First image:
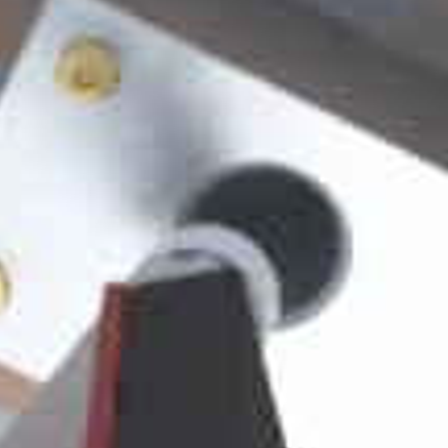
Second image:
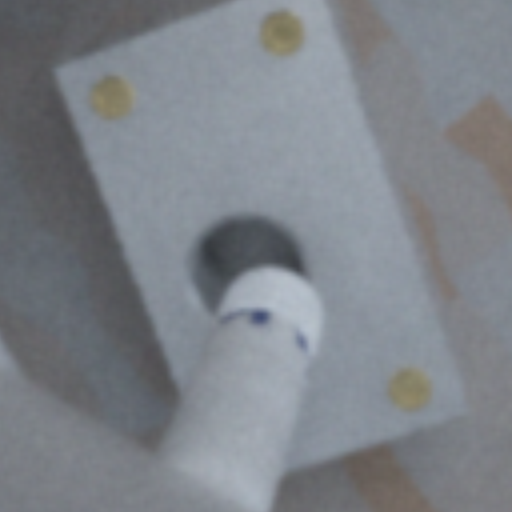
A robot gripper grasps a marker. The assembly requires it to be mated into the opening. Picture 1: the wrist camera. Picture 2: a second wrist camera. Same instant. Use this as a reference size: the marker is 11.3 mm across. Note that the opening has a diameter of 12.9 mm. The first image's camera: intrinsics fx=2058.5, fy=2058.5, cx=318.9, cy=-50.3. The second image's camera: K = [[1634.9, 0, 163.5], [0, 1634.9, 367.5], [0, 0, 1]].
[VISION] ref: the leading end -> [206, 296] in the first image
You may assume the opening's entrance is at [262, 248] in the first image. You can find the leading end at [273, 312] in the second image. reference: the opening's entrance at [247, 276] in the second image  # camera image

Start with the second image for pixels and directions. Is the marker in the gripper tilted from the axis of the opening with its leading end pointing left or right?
Right
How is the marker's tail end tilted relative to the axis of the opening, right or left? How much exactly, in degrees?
5 degrees left
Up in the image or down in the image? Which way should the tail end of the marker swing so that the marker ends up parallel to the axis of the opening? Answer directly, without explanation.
Up
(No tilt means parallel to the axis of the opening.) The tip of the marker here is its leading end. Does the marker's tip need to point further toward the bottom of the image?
Yes
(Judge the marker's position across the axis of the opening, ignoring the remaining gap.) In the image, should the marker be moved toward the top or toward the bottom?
Top
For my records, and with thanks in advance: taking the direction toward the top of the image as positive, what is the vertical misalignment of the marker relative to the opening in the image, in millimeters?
-2 mm
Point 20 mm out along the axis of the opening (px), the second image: [232, 321]
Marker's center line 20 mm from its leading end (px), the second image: [244, 394]
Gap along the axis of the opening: 8 mm
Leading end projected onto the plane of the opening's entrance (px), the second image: [277, 293]
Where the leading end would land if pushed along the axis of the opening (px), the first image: [212, 257]
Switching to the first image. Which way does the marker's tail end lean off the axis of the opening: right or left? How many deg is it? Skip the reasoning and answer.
4 degrees left
